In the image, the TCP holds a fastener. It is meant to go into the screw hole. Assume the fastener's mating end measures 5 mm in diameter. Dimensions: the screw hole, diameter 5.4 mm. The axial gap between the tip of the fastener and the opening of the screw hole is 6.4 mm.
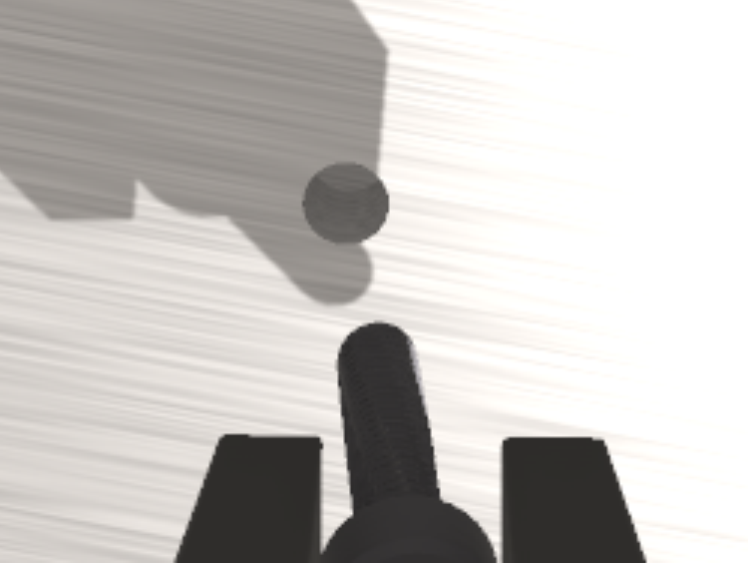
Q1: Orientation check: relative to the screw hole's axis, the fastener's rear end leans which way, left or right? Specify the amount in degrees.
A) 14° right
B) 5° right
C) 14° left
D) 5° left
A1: B
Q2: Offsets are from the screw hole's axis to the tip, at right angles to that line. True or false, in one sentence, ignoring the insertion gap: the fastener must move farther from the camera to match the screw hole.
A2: False, it must not move farther from the camera.
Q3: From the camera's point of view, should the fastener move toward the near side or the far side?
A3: Toward the near side.
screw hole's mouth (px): [345, 203]
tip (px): [376, 358]
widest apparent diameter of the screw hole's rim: 86 px
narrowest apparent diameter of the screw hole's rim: 81 px
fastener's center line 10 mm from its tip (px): [389, 449]
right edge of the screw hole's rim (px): [389, 206]
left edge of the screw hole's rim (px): [302, 201]
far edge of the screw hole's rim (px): [343, 244]
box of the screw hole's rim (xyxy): [302, 162, 389, 244]
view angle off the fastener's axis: 29°
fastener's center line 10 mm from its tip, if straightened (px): [373, 450]
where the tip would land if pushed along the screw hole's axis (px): [378, 305]
